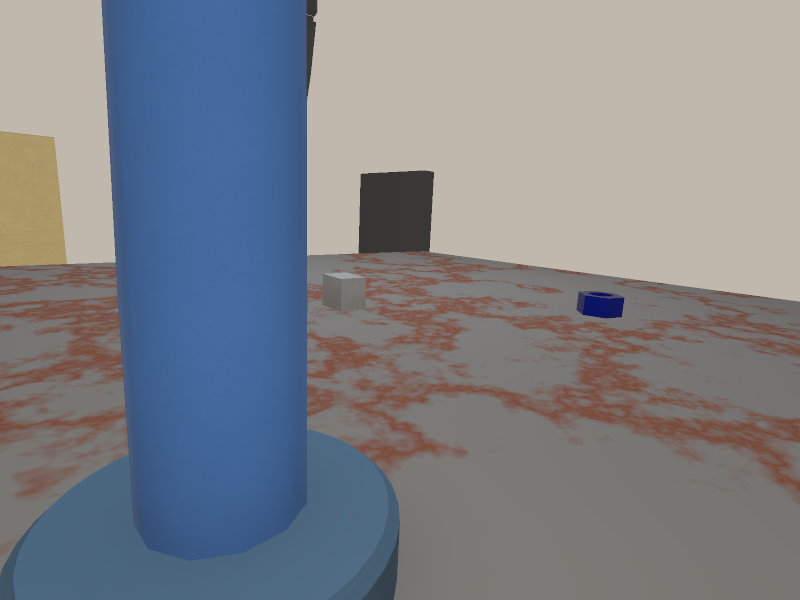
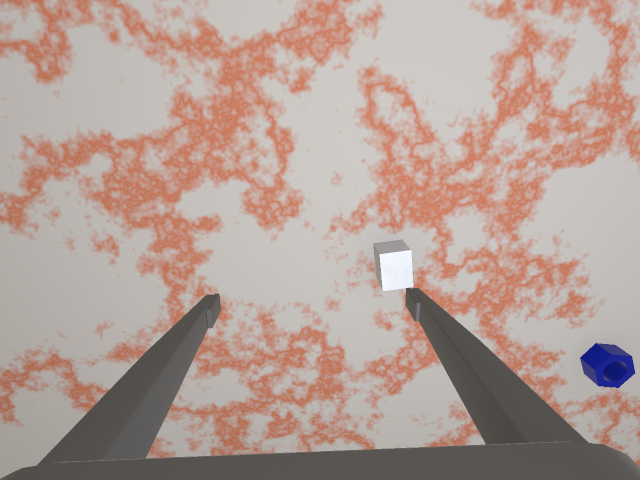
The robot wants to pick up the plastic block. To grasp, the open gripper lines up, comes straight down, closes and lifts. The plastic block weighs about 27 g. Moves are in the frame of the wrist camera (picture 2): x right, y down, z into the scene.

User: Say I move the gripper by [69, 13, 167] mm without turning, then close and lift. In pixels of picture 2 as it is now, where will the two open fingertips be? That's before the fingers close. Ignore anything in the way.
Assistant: [346, 283] and [435, 281]

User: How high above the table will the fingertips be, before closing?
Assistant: 18 mm

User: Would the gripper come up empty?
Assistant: No.
